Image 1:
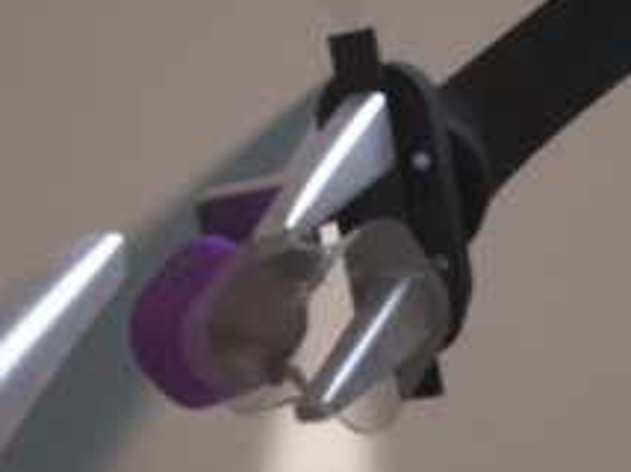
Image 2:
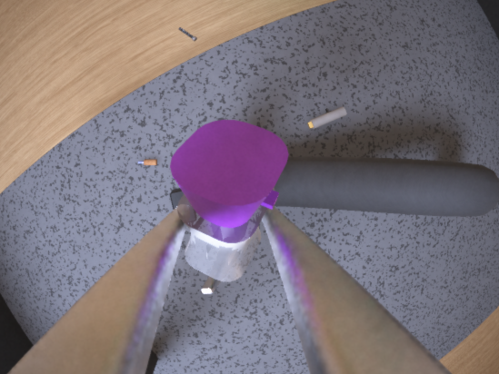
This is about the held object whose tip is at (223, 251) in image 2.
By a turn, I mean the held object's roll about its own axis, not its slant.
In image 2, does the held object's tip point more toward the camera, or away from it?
Away
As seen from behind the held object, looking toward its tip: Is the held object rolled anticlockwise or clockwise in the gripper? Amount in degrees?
Clockwise, 27°
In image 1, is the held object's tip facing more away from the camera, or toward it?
Toward
